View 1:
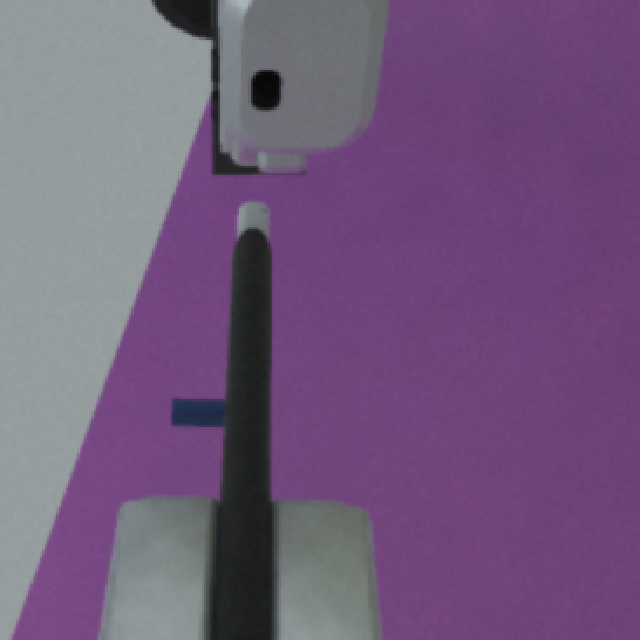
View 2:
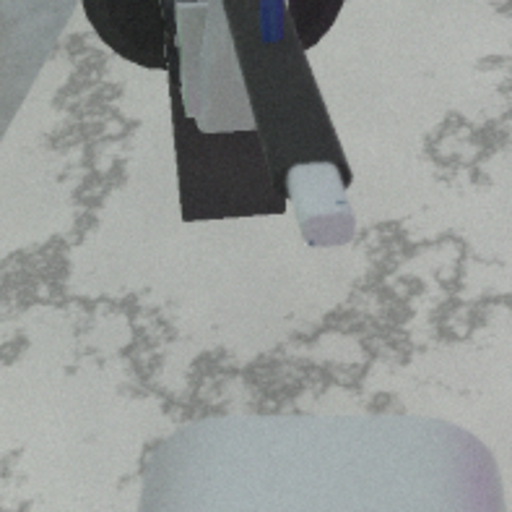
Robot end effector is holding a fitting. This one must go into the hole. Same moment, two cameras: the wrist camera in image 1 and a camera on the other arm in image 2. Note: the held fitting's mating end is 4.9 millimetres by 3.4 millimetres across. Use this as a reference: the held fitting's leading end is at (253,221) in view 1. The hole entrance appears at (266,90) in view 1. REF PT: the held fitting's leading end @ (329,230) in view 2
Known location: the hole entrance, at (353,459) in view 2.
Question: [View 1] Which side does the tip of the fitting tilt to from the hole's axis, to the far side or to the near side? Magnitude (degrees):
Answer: far side, 10°
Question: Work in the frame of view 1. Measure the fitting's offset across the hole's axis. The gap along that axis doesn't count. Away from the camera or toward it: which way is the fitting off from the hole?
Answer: toward
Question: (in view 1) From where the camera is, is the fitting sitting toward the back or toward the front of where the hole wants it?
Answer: front
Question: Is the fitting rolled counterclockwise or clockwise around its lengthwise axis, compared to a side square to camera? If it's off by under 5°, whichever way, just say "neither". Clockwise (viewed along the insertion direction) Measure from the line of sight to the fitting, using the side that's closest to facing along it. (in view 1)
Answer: neither
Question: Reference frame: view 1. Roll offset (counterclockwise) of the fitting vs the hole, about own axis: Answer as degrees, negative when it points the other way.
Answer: 0
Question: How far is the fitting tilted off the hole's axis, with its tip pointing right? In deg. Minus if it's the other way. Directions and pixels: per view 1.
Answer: 2
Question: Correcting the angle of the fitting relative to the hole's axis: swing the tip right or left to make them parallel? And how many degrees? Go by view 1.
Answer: left, 2°
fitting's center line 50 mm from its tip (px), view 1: (244,520)
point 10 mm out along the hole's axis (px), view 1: (269,134)
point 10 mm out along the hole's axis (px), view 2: (350,382)
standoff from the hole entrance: 29.8 mm
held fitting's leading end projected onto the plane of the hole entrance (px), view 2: (331,427)
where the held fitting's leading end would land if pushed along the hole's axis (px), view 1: (244,78)
